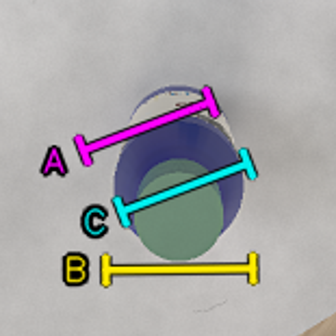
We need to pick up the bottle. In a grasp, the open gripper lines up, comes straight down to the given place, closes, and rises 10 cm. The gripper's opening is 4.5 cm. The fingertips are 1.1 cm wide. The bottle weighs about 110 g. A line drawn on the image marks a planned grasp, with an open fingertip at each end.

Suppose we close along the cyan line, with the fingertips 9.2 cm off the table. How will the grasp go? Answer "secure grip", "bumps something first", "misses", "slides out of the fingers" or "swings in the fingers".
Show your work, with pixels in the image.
Open fingertips: (121, 211) and (247, 163)
Way in: clear.
The fingers overlap it by 1.8 cm from their tips.
Width at the pads: 2.8 cm
Once gripped, the pads press on it head-on.
Weight: about 110 g
Center of mass: (178, 164), 0.3 cm horizontally from the middle of where it's gripped
The pads can hold that.
Answer: secure grip
